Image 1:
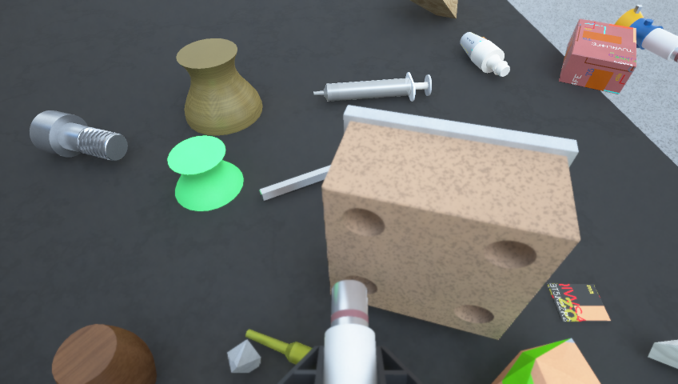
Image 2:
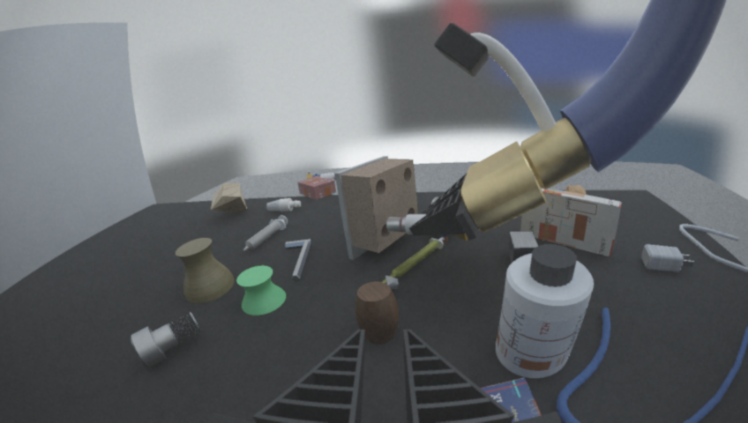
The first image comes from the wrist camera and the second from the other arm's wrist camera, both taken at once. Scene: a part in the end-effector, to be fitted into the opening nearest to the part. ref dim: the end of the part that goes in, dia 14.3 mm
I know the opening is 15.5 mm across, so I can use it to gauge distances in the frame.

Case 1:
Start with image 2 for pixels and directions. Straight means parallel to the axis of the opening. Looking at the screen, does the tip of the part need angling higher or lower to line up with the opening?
Higher

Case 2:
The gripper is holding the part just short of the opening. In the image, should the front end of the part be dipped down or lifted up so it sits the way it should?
up

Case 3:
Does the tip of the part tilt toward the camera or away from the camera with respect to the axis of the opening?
toward

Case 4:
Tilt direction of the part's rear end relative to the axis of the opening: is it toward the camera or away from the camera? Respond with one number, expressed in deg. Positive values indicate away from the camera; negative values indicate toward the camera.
12

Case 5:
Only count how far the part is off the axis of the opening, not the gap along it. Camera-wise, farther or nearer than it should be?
Nearer

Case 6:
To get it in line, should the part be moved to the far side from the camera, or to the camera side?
To the far side from the camera, 7.3 mm.

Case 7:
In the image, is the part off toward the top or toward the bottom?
Top
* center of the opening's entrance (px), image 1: (360, 285)
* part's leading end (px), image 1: (349, 288)
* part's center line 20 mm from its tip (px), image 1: (349, 336)
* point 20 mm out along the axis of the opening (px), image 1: (348, 328)
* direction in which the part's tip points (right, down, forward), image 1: [0.01, -0.70, 0.71]
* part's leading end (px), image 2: (389, 224)
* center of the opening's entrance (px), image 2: (385, 231)
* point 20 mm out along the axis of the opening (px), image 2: (402, 234)
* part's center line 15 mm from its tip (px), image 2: (403, 224)
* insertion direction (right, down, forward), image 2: [-0.78, -0.13, 0.61]
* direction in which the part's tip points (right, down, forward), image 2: [-0.91, 0.02, 0.42]
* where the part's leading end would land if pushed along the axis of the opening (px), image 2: (383, 223)
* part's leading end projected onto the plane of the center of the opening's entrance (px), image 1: (353, 272)
